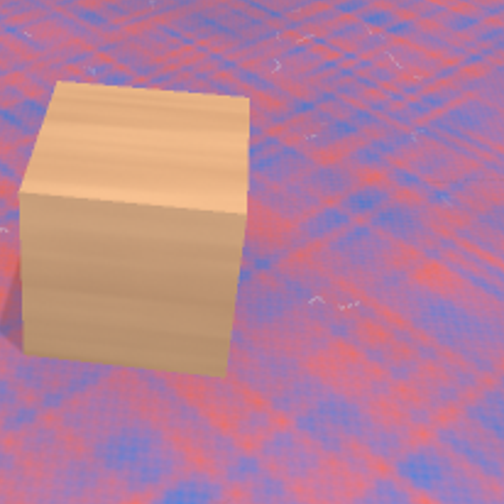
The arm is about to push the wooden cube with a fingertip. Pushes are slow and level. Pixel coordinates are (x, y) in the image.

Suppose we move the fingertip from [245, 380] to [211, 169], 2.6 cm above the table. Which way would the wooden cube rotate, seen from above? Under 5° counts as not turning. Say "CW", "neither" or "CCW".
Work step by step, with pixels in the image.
In the image, it goes mostly up.
The center of mass is at [138, 224]. Projected to the push's height, it's at [141, 177].
The push's line passes right of the center of mass.
Pushing up, right of the center of mass, turns it counterclockwise.
Answer: CCW
